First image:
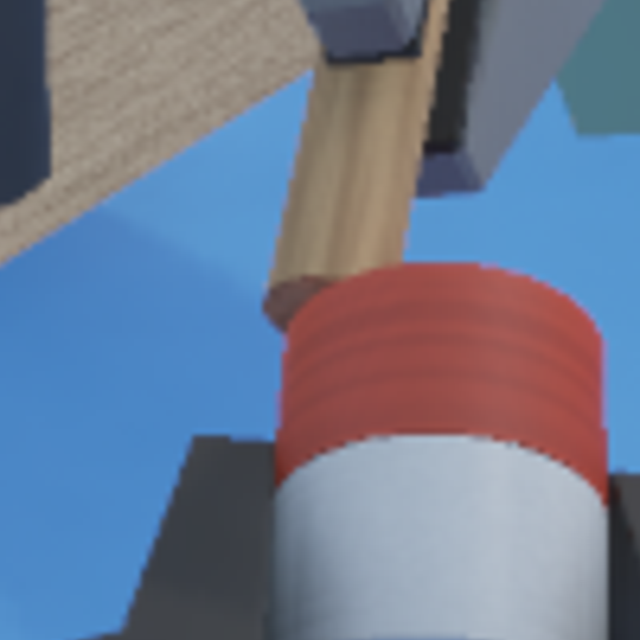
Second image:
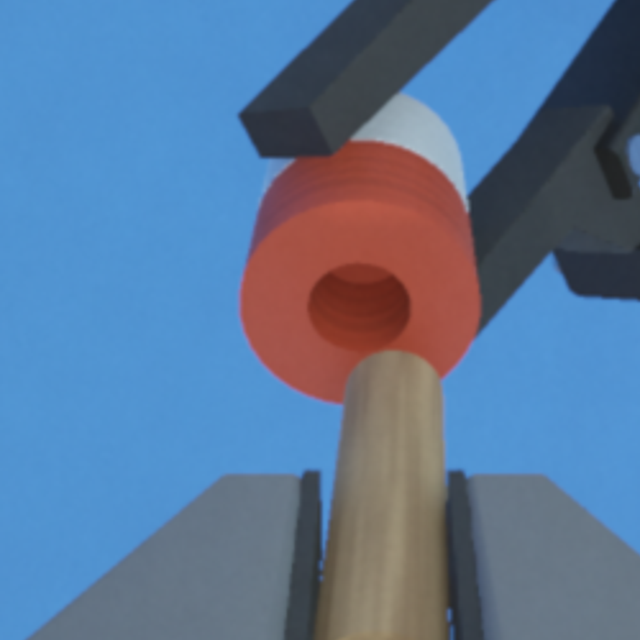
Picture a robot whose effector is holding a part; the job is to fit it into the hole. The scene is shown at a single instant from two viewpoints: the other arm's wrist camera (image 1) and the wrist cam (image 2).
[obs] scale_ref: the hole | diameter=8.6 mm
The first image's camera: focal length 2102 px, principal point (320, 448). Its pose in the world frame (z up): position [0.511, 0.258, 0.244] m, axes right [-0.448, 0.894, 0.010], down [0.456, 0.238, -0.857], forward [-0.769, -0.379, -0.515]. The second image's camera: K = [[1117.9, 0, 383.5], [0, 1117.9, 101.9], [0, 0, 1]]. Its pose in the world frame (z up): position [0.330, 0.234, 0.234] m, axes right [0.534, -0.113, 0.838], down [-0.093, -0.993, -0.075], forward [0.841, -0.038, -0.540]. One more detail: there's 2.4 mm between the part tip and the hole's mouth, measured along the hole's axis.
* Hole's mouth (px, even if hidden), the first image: (443, 356)
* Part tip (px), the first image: (326, 315)
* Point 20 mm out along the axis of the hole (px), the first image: (451, 108)
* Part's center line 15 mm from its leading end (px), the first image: (363, 130)
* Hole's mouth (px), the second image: (359, 308)
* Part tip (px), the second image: (394, 394)
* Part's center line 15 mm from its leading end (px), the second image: (388, 511)
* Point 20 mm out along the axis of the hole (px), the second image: (351, 477)
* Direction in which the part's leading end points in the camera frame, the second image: [0.04, -0.29, 0.96]
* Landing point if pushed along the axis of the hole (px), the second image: (394, 376)
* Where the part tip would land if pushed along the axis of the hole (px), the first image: (324, 346)
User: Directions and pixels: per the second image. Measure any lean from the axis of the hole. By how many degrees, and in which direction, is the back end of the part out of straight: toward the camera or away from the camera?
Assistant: 6°, toward the camera
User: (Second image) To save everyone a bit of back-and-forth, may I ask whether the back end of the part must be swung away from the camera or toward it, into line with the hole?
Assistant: Away
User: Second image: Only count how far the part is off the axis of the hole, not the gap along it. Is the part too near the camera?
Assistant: No
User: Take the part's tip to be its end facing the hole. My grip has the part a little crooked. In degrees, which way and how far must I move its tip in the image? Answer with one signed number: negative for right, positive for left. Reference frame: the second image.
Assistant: 2°
